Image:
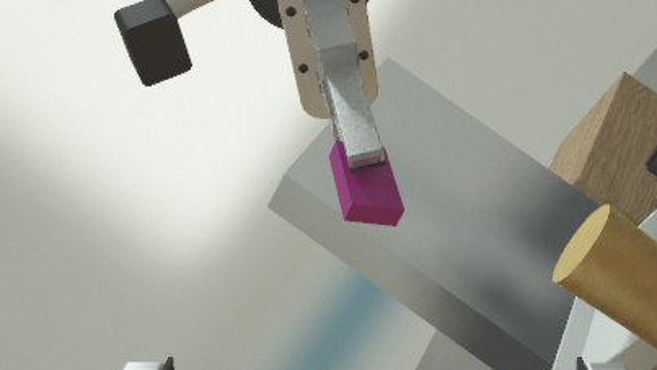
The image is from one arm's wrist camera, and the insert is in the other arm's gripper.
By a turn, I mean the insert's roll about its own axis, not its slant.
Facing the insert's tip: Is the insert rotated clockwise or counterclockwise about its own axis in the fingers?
clockwise
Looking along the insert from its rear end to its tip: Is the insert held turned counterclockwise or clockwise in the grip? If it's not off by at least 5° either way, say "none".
counterclockwise
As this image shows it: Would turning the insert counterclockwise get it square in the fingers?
yes
